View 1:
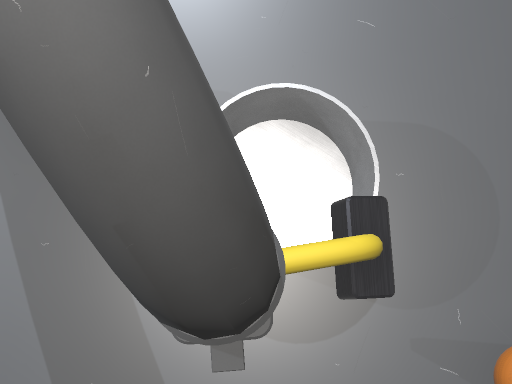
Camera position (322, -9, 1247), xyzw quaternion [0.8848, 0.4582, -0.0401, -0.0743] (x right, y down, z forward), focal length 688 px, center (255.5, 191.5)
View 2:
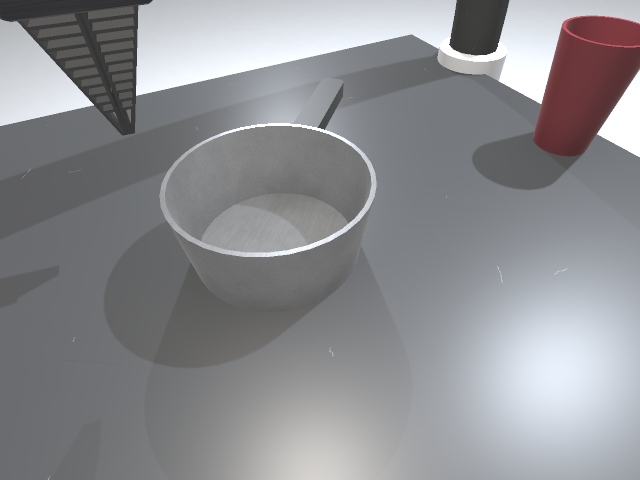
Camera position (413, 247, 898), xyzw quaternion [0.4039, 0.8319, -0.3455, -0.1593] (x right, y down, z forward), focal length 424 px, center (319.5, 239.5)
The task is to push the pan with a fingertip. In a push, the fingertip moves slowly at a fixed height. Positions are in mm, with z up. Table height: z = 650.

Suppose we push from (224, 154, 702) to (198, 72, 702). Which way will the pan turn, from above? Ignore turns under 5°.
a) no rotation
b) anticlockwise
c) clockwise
b
